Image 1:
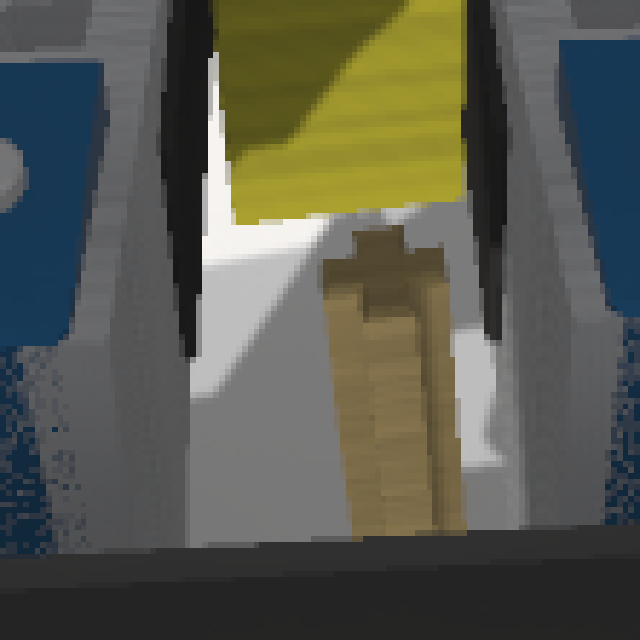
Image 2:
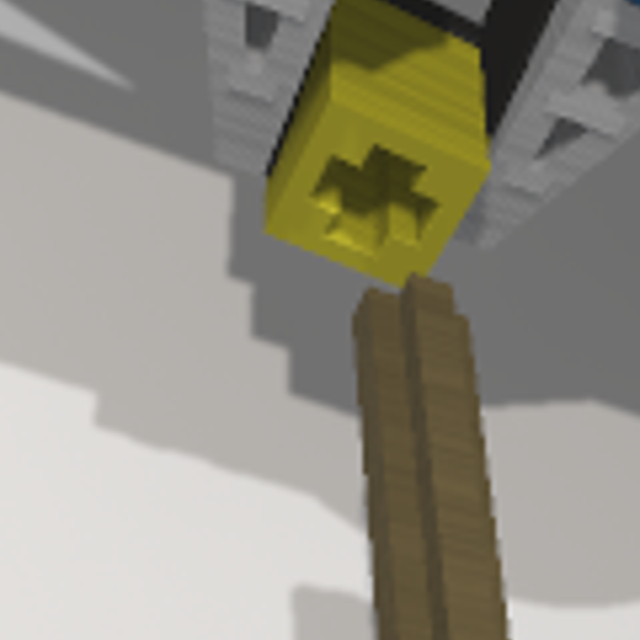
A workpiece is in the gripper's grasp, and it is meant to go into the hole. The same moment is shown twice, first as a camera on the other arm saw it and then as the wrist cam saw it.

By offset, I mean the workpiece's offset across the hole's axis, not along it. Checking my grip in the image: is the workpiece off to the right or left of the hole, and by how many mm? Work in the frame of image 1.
Right, 3.1 mm
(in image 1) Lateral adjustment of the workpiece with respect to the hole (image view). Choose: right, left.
Left
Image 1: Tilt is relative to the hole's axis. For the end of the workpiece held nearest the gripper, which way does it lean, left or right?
right
